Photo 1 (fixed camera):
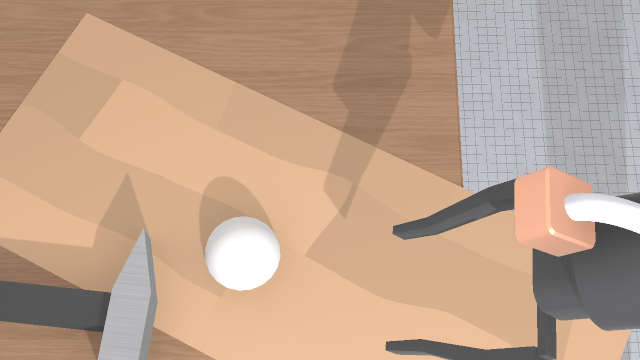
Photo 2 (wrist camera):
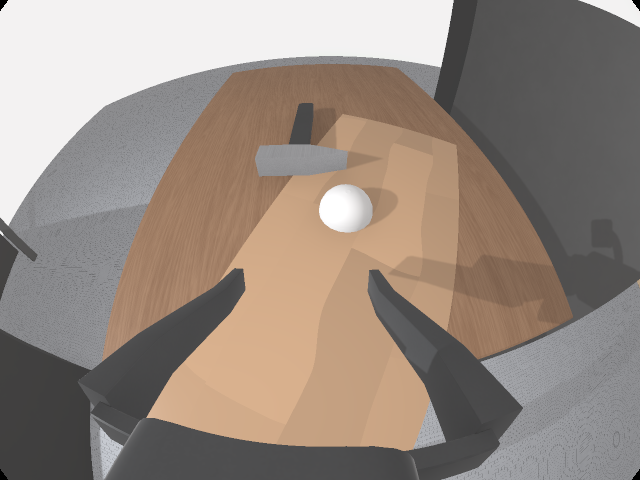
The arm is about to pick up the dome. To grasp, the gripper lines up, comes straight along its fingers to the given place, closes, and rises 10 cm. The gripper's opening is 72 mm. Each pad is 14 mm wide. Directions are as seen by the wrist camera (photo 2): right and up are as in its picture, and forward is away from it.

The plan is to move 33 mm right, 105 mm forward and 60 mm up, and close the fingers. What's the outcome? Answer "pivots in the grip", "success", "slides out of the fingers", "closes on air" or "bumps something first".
success

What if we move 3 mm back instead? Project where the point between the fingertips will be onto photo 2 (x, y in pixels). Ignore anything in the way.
(304, 282)

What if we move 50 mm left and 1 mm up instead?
(222, 277)

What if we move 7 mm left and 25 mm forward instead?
(297, 274)

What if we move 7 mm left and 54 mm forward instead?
(300, 269)

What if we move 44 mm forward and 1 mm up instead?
(308, 269)

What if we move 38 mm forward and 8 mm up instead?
(308, 261)

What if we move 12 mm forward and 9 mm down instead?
(306, 291)

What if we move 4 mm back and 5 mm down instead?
(304, 291)
